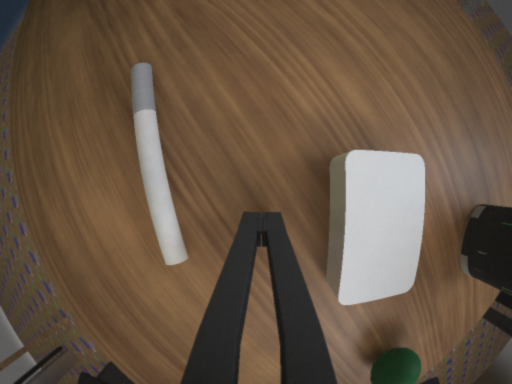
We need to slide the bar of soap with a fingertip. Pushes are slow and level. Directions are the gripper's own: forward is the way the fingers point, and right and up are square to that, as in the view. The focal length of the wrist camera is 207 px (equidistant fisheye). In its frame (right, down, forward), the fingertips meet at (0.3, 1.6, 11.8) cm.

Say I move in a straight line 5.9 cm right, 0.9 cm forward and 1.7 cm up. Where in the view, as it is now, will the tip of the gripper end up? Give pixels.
(358, 187)

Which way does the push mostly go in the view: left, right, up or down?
right

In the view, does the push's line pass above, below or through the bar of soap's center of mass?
Above it

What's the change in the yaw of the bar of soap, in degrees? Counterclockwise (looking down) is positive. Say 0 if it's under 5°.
-18

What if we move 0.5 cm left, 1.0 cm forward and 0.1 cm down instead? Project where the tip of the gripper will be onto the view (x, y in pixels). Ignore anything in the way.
(254, 212)

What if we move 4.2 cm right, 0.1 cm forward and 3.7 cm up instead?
(344, 161)

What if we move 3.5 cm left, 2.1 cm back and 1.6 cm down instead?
(199, 263)
